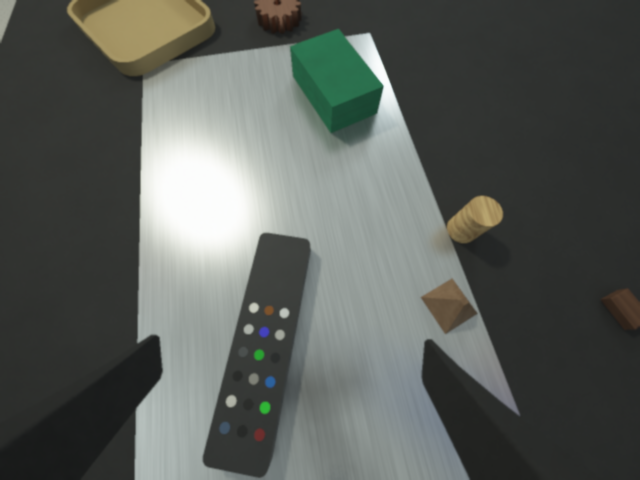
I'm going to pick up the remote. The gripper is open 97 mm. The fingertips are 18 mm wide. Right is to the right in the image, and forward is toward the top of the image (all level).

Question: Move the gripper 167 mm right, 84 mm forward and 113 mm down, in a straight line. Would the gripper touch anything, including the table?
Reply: No

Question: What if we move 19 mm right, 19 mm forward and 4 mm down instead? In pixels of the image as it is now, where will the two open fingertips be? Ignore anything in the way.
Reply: (223, 304) and (459, 308)

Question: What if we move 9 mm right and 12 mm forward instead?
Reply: (190, 320) and (441, 324)
